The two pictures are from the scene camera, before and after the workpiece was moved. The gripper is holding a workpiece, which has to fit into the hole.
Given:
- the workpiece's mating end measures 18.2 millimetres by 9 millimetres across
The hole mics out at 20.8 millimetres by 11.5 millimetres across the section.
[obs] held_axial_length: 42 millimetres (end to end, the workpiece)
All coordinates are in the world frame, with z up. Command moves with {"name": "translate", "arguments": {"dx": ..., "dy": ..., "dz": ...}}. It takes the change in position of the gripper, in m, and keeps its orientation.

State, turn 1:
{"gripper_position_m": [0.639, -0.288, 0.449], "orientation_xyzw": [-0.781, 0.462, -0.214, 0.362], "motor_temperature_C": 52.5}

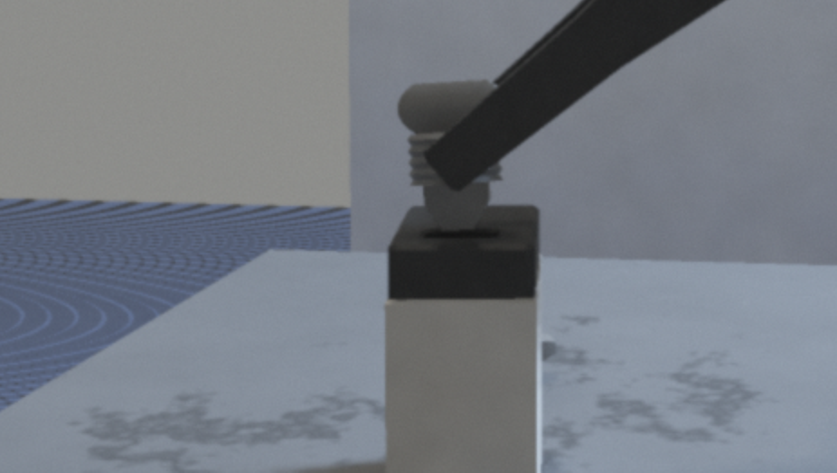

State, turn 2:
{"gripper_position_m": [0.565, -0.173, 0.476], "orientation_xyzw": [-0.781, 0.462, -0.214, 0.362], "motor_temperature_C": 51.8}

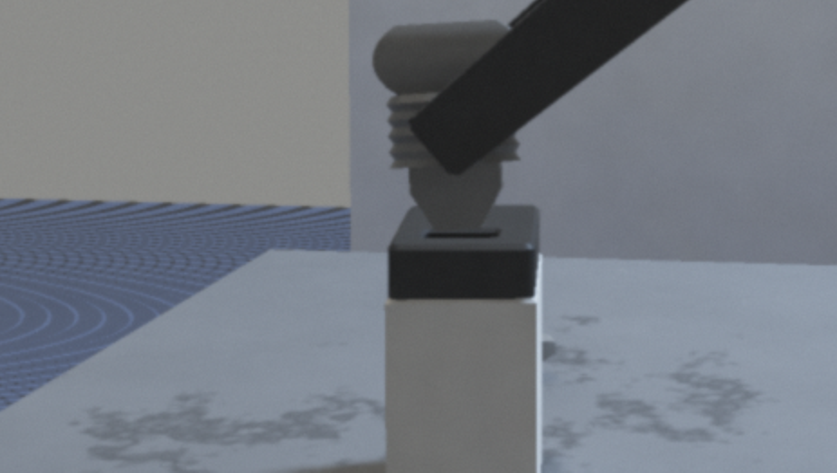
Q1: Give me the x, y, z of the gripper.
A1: [0.565, -0.173, 0.476]
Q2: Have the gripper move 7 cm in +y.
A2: {"name": "translate", "arguments": {"dx": 0.000, "dy": 0.070, "dz": 0.000}}
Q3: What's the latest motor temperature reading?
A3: 51.8 C
